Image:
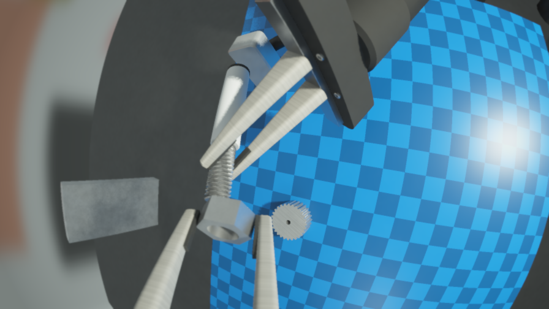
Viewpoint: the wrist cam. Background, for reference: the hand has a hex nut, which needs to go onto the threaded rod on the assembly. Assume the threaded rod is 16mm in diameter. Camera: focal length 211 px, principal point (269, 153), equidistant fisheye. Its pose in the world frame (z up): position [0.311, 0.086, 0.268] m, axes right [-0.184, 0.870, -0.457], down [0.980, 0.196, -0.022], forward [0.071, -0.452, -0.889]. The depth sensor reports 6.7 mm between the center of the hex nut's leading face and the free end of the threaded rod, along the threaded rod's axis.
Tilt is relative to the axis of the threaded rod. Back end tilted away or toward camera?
toward
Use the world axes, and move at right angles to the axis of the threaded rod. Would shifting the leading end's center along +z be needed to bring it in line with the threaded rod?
no
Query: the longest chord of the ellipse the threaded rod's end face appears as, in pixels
24 px
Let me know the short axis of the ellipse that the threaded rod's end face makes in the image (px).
6 px
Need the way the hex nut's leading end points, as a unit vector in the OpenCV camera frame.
[0.15, -0.70, 0.70]
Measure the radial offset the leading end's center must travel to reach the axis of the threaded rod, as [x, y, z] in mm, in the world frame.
[6.3, -11.7, -3.0]
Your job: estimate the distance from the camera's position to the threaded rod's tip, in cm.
12.7 cm
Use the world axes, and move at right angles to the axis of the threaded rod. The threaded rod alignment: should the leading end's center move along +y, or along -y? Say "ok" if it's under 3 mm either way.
-y
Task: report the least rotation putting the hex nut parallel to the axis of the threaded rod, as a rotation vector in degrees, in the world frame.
[-6, 18, -2]
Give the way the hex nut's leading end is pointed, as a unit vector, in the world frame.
[-0.66, -0.32, -0.68]
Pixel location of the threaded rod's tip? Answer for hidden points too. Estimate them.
(217, 201)
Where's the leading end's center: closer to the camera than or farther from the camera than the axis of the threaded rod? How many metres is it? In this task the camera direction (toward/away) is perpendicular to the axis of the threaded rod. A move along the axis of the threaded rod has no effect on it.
Hard to tell from this view: probably between 0.0180 m closer and 0.0060 m closer. A closer look or another angle would help.
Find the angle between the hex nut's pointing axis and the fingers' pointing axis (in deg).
17°
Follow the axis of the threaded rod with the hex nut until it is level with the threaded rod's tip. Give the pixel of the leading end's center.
(230, 198)
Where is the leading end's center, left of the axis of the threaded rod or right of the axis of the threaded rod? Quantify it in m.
right, 0.0075 m
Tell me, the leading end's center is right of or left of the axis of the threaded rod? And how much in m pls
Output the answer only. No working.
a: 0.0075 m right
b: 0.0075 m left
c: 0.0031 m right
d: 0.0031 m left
a
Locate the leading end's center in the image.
(229, 210)
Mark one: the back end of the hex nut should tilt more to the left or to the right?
right
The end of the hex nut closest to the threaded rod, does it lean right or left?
It leans right.
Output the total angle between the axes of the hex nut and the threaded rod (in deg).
19°
